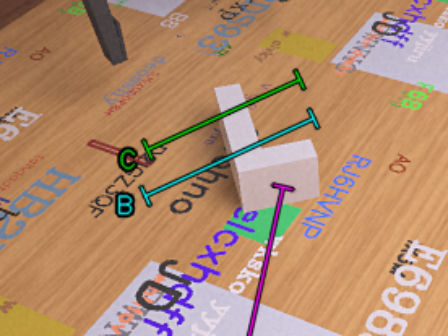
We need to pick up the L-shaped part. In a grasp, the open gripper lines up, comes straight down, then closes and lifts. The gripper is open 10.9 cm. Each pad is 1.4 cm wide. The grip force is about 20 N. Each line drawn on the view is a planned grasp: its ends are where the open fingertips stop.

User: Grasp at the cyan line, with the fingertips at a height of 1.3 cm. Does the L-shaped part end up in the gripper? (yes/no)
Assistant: yes
